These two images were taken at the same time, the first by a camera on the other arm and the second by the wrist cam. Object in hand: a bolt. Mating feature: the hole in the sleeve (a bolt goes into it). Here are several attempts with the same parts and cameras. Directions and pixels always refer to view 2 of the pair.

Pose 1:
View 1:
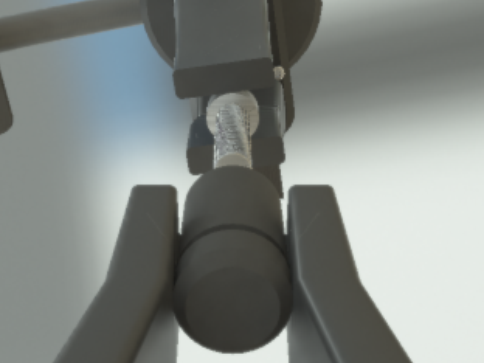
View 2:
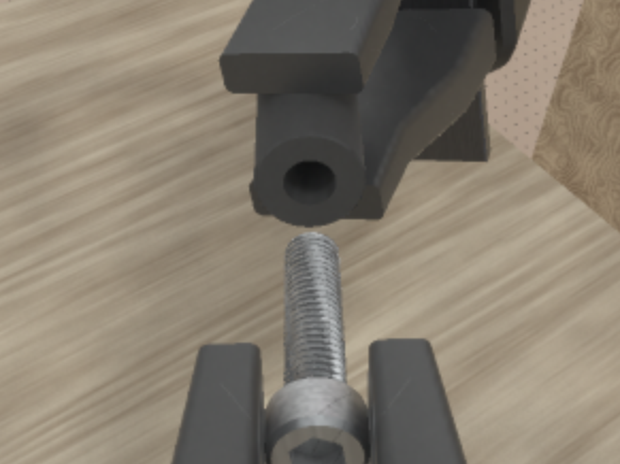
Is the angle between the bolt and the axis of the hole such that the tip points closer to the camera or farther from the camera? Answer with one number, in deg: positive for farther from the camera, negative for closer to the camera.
0

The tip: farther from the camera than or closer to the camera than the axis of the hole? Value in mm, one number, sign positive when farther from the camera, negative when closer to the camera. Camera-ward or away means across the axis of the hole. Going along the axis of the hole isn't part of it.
0.0

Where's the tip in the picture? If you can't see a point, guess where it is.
(311, 253)

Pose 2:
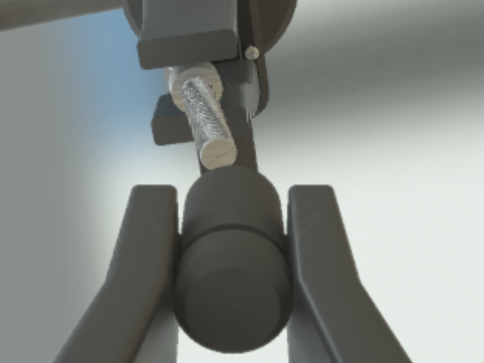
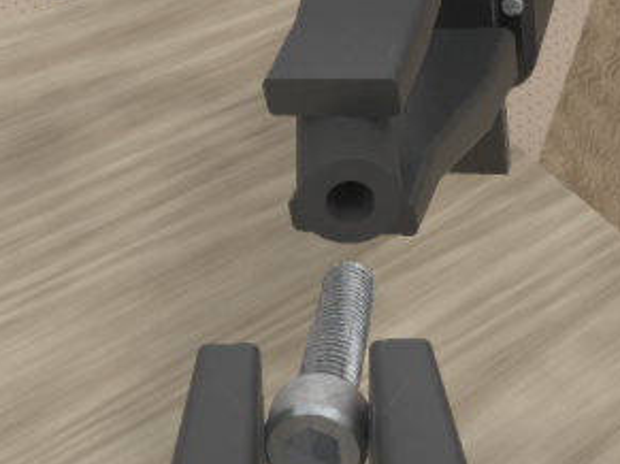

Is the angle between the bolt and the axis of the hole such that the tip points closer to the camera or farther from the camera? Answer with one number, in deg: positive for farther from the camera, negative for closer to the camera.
+9

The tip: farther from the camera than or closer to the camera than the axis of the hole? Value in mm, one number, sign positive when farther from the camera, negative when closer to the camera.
-2.8

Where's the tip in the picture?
(349, 284)

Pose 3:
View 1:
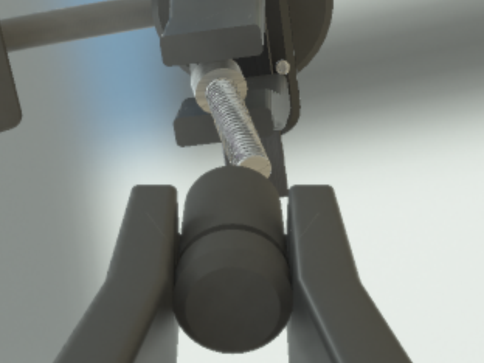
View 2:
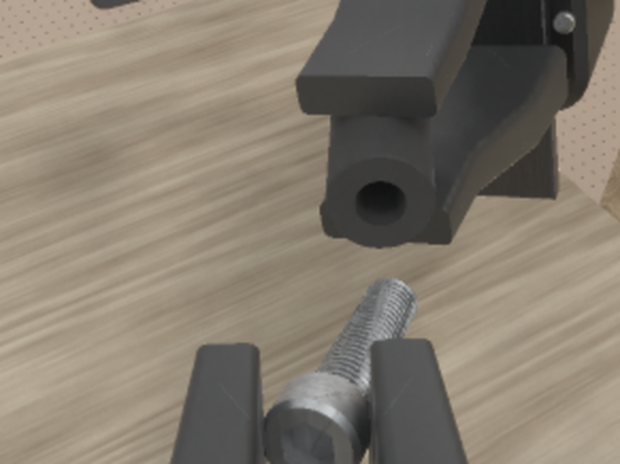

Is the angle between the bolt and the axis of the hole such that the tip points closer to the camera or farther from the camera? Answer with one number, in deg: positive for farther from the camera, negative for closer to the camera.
+11

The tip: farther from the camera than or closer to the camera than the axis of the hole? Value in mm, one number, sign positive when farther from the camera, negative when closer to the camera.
+4.0

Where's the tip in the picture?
(391, 301)
